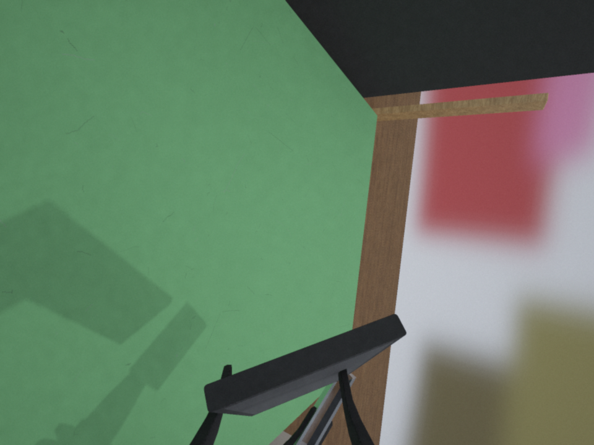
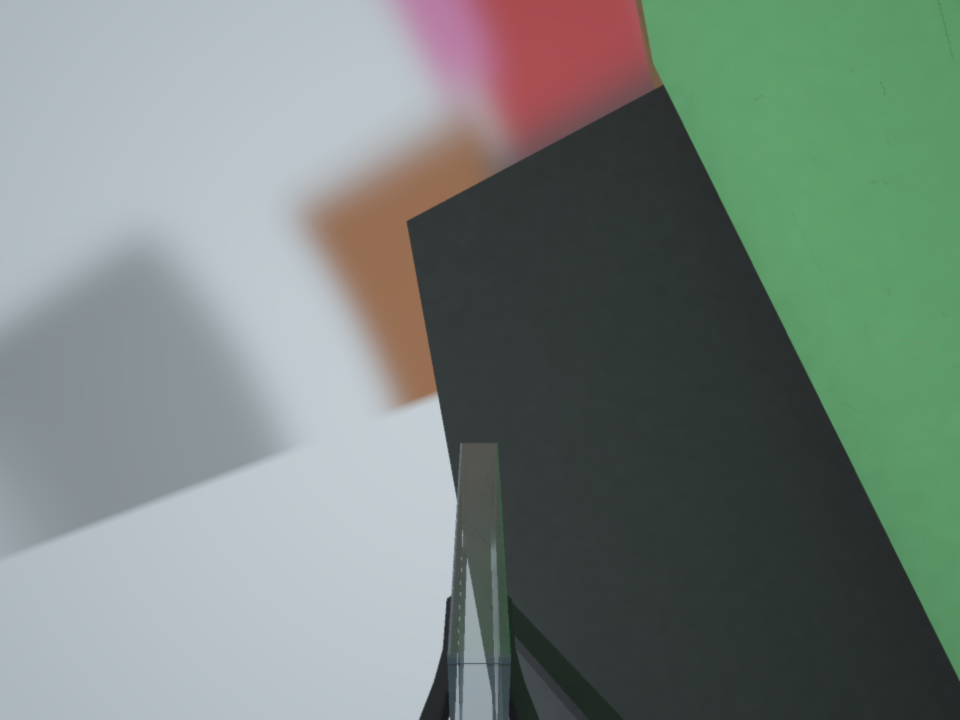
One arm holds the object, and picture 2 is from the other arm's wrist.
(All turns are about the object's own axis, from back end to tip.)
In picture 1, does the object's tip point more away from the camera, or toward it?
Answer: Away
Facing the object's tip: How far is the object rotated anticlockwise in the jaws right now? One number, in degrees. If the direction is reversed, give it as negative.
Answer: -21
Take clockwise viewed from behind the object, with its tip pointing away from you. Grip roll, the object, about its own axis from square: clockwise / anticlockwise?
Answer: Anticlockwise
